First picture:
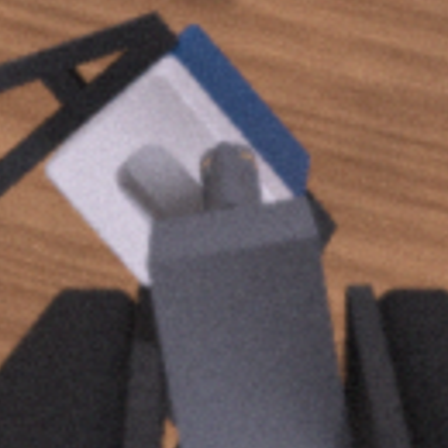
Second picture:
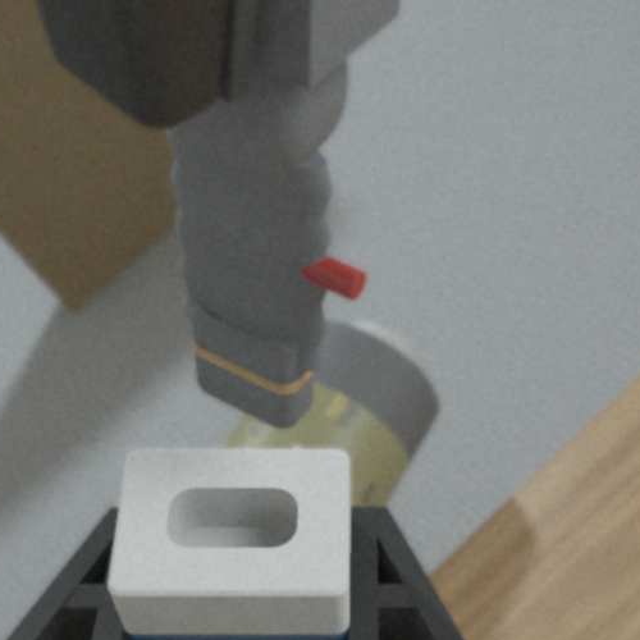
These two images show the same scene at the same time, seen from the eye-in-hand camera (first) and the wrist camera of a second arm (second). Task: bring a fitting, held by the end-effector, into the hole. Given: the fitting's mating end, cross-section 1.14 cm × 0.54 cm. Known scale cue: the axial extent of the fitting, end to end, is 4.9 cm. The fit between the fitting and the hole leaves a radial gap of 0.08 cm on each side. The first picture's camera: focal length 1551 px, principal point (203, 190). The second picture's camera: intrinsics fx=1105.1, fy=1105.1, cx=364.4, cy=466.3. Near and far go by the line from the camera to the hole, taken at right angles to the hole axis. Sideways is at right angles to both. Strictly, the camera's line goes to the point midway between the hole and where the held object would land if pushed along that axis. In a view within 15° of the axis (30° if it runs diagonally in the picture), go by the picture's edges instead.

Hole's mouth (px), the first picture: (171, 201)
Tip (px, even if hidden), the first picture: (234, 200)
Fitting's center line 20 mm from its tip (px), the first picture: (240, 257)
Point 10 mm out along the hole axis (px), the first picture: (158, 227)
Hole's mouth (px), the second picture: (232, 517)
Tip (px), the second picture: (254, 394)
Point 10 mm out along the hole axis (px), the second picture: (221, 460)
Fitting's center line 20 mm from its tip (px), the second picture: (249, 225)
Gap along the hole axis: 10.1 mm
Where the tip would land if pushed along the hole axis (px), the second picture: (262, 454)
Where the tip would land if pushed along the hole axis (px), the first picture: (242, 175)
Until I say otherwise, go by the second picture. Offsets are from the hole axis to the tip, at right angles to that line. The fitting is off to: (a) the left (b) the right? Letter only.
b
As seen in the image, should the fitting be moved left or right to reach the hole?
Left
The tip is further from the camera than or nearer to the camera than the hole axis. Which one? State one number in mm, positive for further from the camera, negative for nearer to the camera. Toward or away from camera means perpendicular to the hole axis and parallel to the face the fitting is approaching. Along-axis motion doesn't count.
7.0
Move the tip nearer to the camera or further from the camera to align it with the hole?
Nearer
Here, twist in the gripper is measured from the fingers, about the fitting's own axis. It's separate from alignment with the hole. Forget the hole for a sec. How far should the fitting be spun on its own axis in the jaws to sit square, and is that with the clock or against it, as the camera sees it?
10 degrees with the clock
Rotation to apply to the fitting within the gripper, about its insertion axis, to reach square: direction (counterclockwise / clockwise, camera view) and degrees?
clockwise, 10°
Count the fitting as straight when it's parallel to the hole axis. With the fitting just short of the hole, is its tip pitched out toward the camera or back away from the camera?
Out toward the camera
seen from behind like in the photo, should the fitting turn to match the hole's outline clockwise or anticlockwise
anticlockwise
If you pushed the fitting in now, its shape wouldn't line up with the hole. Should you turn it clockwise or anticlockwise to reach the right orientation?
Turn it anticlockwise.
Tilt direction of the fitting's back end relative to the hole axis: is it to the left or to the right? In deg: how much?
Right, 4°
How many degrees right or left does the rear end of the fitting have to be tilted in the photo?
4° left.
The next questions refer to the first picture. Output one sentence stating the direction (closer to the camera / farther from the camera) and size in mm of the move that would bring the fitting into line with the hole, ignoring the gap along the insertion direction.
Move it 5.5 mm farther from the camera.
